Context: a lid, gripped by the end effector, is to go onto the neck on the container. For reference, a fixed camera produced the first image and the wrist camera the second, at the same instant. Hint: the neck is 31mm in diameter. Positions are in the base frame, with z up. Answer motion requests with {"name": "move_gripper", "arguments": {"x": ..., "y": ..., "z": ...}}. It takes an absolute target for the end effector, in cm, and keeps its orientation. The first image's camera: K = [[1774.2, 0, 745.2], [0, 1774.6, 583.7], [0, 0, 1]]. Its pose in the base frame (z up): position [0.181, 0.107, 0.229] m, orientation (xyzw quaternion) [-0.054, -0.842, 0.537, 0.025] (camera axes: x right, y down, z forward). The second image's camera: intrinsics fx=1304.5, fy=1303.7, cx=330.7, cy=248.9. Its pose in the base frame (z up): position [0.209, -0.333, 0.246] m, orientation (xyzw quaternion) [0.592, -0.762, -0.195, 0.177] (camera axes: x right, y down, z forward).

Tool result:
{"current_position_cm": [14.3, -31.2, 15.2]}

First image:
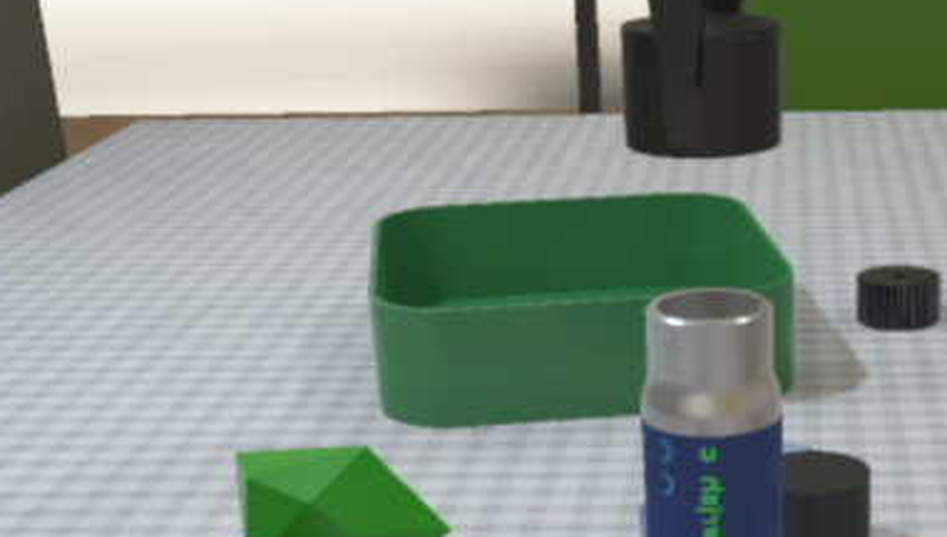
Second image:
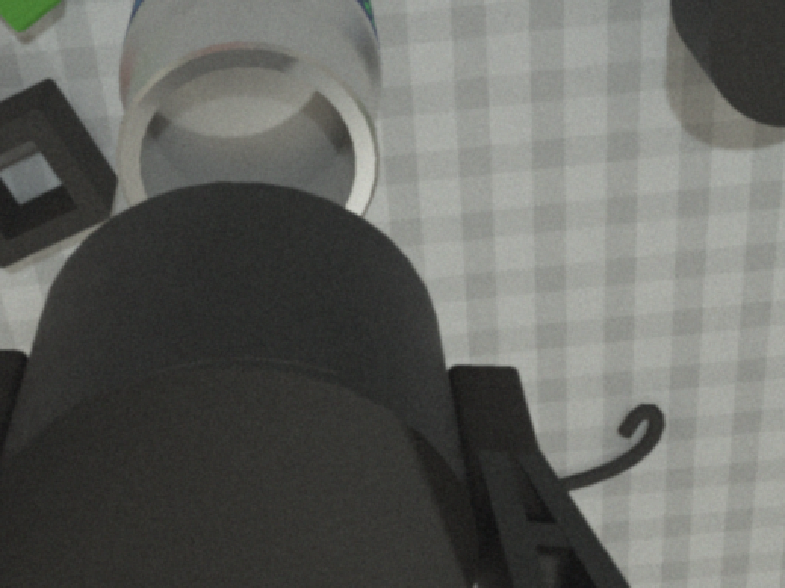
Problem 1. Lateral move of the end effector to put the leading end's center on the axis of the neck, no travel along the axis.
{"name": "move_gripper", "arguments": {"x": 14.3, "y": -31.2, "z": 15.2}}
